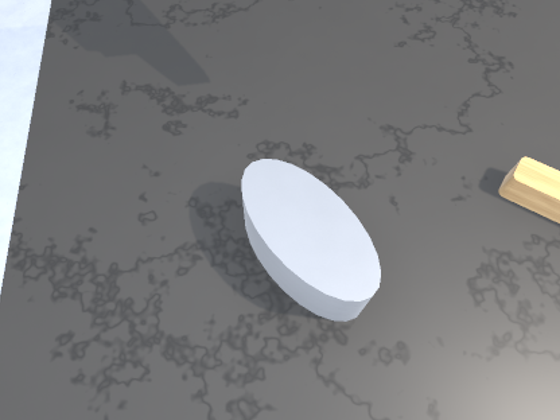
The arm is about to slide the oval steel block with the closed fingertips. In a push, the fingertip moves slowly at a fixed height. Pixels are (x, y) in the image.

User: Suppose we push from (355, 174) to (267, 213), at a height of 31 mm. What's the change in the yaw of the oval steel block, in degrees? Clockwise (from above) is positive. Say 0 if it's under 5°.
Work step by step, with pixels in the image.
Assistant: In the image, it goes mostly left.
The center of mass is at (304, 239). Projected to the push's height, it's at (306, 230).
The push's line passes above the center of mass.
Pushing left, above the center of mass, turns it counterclockwise.
Answer: -41
